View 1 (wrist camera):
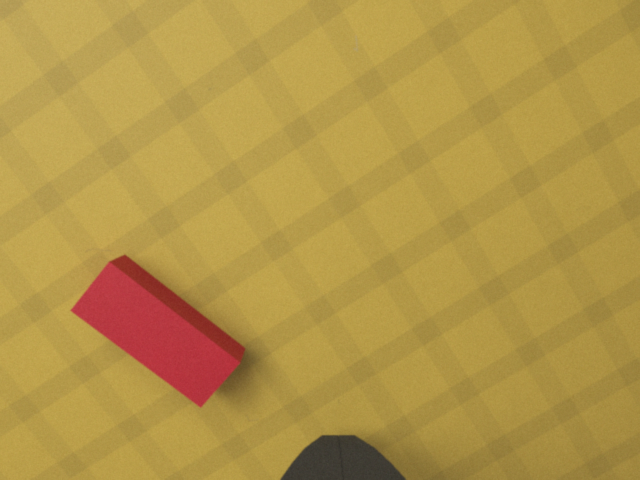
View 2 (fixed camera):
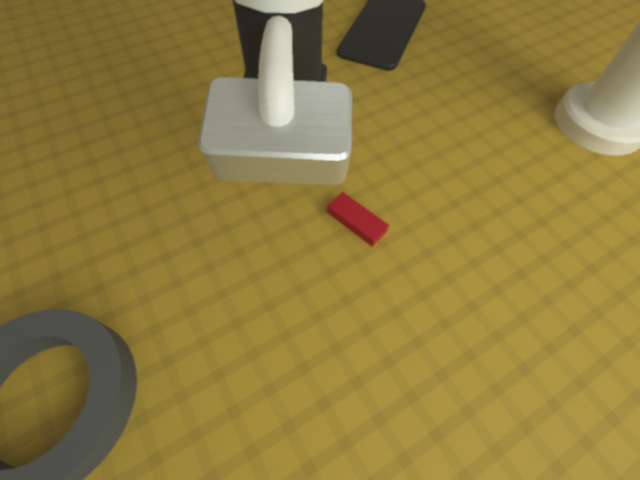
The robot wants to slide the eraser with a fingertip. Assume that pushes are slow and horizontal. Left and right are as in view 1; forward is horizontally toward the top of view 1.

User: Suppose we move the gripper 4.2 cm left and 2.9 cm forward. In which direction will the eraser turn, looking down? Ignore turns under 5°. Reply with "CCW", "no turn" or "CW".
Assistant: no turn
